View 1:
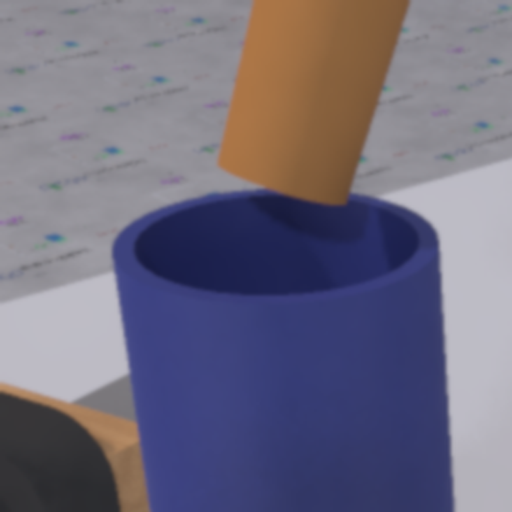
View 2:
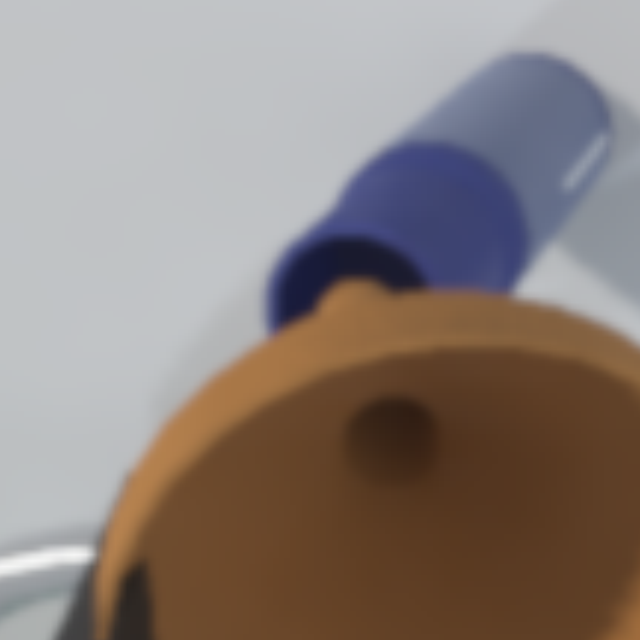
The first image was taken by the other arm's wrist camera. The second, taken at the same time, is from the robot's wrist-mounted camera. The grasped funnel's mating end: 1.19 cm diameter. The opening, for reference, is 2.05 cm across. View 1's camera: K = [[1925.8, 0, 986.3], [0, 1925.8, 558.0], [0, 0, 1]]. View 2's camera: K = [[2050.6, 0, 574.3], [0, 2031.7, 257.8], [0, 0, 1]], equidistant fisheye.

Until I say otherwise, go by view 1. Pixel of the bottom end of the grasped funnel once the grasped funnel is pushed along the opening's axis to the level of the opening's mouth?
(287, 233)
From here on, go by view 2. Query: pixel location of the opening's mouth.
(356, 316)
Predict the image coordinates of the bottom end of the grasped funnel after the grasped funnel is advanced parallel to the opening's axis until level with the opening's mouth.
(368, 308)
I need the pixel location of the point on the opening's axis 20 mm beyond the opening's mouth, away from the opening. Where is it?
(303, 371)
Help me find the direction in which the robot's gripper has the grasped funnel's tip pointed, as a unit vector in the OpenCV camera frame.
[-0.19, -0.32, 0.93]
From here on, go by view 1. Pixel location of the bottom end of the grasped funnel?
(282, 183)
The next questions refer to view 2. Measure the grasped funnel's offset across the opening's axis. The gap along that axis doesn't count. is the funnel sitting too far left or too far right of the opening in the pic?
too far right
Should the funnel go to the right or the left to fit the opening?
It should go to the left.
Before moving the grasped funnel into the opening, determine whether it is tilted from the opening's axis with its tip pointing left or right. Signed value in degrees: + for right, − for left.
-22.1
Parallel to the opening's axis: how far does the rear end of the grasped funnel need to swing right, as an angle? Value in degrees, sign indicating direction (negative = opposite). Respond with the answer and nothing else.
-22.1
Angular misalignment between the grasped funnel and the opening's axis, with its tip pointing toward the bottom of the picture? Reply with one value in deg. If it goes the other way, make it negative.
-2.6
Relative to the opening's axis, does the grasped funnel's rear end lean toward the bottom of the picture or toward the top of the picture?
down
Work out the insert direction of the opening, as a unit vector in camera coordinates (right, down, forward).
[0.19, -0.28, 0.94]
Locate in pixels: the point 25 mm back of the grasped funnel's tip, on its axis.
(381, 402)
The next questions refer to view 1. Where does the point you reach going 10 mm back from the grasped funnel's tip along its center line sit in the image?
(317, 54)
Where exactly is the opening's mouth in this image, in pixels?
(279, 242)
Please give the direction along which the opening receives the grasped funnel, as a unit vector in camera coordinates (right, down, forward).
[-0.09, 0.86, 0.50]
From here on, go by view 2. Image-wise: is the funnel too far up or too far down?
Too far up
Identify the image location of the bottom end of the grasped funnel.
(358, 319)
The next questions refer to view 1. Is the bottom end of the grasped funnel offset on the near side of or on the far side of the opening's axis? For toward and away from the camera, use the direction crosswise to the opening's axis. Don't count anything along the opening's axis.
far side
